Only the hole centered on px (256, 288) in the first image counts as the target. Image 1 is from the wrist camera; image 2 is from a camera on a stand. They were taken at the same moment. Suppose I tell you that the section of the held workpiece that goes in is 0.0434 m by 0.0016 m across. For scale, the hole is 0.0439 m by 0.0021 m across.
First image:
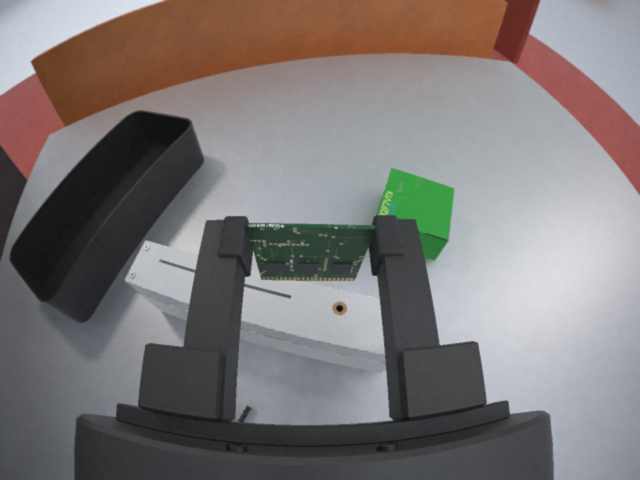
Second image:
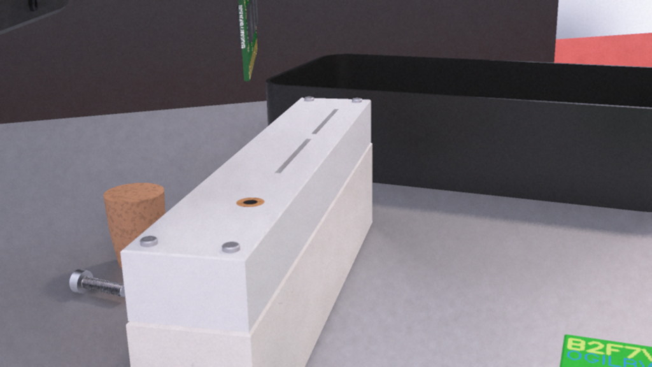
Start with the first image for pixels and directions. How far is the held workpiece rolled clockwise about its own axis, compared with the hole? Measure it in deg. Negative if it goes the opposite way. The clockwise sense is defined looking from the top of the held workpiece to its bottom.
-15
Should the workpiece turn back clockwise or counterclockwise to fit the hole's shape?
clockwise
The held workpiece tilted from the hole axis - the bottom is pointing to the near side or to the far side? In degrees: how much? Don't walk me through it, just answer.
Far side, 1 degree
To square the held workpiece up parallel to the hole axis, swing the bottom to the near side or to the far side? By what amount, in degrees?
Near side, 1 degree
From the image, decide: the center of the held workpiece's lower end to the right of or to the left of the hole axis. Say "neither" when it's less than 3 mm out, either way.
Right
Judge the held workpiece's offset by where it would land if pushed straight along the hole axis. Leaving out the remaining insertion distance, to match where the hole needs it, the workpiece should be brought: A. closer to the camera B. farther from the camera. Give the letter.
B
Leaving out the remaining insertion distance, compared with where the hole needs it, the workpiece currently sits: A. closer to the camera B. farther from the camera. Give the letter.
A
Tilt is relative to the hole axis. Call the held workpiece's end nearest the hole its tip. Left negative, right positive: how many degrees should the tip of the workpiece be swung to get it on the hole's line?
2°
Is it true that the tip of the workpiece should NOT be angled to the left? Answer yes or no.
yes
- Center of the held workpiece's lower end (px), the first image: (308, 279)
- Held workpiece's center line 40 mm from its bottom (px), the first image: (311, 233)
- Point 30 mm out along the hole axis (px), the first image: (246, 265)
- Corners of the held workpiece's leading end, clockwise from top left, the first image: (262, 277), (353, 278), (354, 281), (261, 280)
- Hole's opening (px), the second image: (294, 154)
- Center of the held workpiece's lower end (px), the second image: (251, 64)
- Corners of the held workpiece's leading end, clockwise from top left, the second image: (252, 50), (257, 50), (249, 80), (244, 81)
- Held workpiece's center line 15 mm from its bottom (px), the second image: (248, 14)
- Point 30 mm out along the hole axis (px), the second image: (291, 71)
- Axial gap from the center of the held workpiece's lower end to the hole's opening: 38.4 mm
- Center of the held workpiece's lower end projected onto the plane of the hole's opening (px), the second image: (257, 183)
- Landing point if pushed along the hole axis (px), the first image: (309, 306)
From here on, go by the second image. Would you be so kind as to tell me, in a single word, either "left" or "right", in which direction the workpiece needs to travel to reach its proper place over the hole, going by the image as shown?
right
